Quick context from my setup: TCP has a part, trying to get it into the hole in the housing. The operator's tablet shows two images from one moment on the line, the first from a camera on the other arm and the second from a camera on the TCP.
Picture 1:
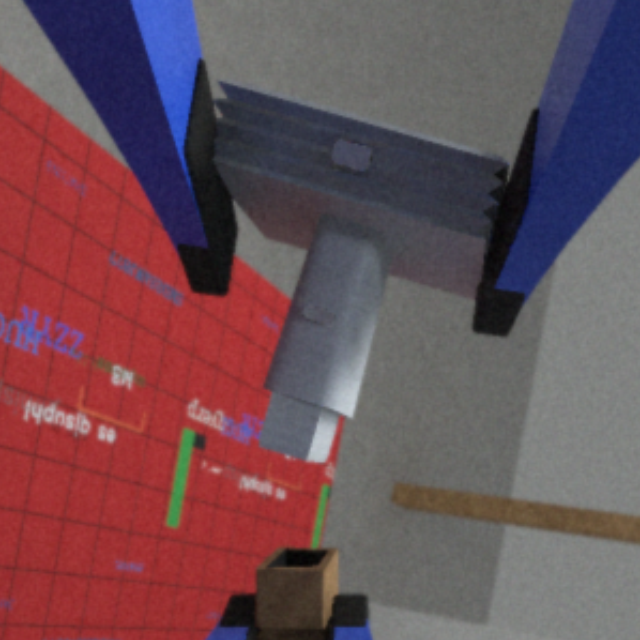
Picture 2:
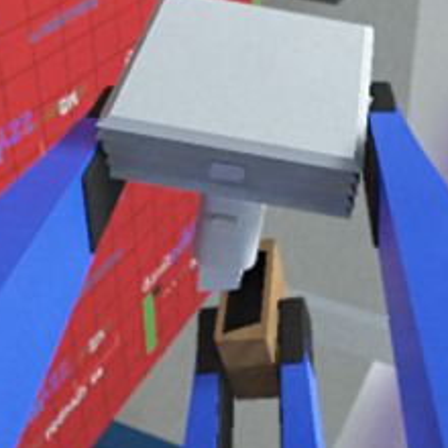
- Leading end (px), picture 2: [227, 251]
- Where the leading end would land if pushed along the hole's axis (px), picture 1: [295, 562]
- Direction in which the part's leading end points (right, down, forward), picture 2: [-0.16, 0.79, 0.59]
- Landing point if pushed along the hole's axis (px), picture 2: [243, 306]
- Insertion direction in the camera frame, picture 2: [0.13, 0.78, 0.61]
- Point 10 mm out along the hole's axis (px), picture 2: [238, 260]
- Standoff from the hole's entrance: 19.9 mm
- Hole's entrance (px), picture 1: [299, 557]
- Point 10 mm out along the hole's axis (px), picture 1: [299, 506]
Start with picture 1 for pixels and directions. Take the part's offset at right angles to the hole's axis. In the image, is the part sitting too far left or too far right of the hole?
Left
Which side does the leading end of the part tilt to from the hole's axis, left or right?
Left
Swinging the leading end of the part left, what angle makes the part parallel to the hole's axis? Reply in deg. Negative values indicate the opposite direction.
-17
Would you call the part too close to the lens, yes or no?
Yes
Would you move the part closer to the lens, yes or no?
No
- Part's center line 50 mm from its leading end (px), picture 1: [374, 180]
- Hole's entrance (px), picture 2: [246, 286]
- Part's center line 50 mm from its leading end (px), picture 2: [250, 75]
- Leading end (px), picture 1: [295, 455]
